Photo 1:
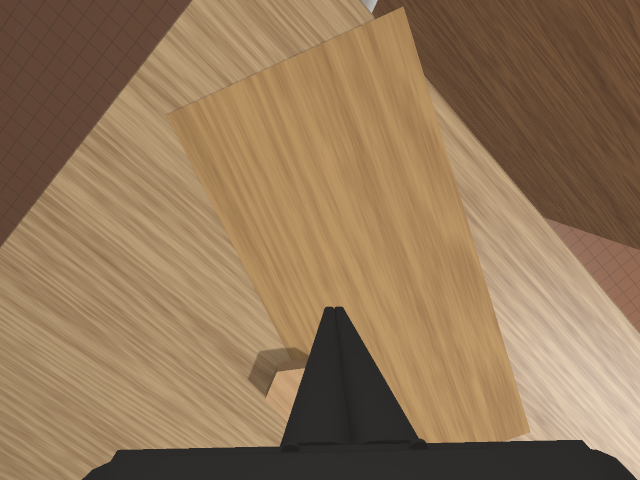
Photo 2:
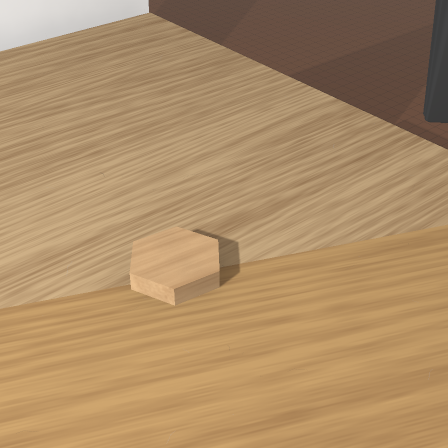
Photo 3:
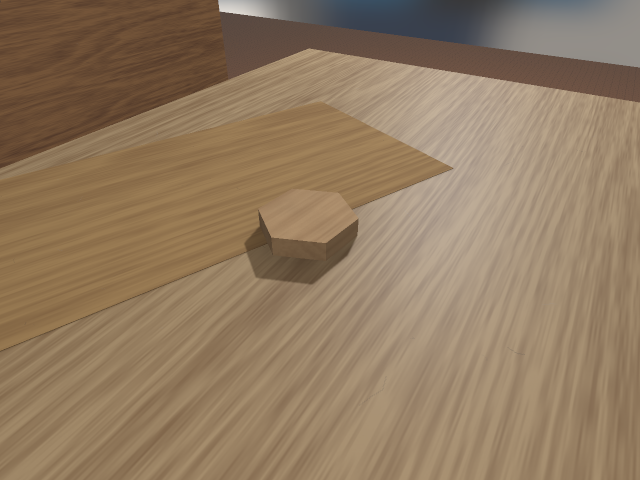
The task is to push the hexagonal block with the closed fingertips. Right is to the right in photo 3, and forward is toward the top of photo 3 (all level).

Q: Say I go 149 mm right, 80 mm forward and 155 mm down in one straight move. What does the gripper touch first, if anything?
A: The table
